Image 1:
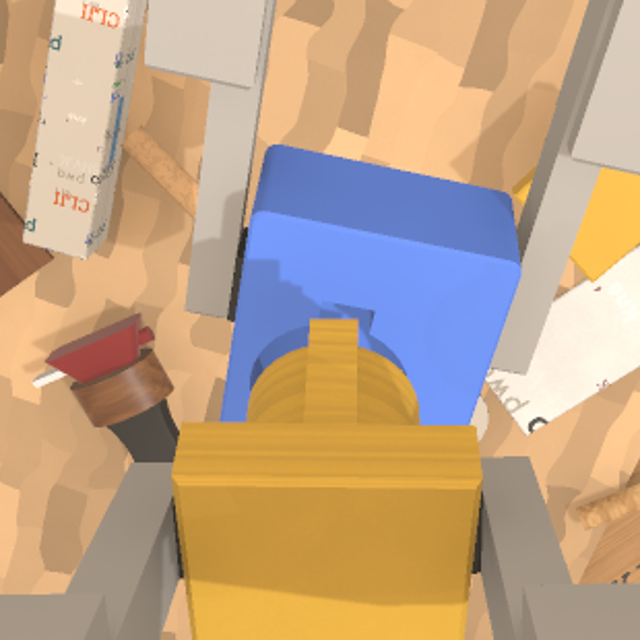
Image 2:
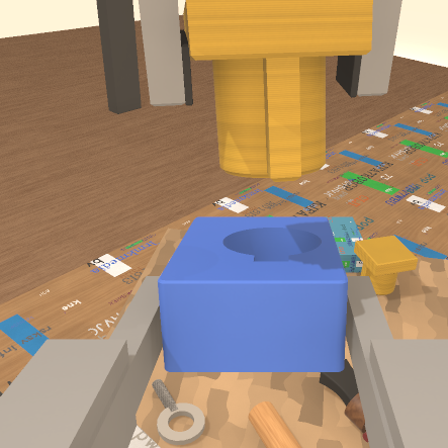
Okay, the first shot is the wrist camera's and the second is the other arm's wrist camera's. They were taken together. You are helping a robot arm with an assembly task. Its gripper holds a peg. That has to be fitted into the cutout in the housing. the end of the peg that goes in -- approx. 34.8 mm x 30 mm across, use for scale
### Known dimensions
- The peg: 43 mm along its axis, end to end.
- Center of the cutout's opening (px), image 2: [272, 240]
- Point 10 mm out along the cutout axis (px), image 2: [272, 211]
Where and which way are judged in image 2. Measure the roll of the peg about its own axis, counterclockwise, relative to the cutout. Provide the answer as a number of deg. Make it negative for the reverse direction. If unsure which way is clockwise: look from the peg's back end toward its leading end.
10
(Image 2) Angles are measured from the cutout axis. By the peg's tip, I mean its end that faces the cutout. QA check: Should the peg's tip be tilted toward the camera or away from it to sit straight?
The tip should be tilted 2° toward the camera.
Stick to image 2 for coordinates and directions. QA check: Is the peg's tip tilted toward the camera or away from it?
The tip is tilted 2° away from the camera.
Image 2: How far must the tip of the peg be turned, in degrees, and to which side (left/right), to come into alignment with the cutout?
2 degrees, left
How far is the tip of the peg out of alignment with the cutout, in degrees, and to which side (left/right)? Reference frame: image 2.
2 degrees, right
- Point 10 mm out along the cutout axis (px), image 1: [326, 421]
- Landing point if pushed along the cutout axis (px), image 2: [273, 256]
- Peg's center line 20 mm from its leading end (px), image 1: [331, 485]
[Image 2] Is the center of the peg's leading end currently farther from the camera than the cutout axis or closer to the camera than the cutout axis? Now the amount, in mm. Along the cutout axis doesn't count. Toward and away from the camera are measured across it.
16.9 mm closer
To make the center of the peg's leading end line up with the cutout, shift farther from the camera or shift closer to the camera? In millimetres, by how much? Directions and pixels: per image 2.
16.9 mm farther
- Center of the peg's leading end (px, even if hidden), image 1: [334, 409]
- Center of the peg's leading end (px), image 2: [272, 167]
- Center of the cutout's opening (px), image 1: [329, 389]
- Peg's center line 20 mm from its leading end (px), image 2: [270, 94]
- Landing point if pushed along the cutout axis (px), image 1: [341, 322]
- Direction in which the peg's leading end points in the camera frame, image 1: [-0.03, -0.65, 0.76]
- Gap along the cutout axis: 26.7 mm
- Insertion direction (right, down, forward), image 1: [0.01, -0.66, 0.75]
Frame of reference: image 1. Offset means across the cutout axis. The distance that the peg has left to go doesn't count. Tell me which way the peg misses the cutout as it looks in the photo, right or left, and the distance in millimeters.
Right, 1.2 millimeters
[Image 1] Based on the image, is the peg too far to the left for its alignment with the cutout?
No
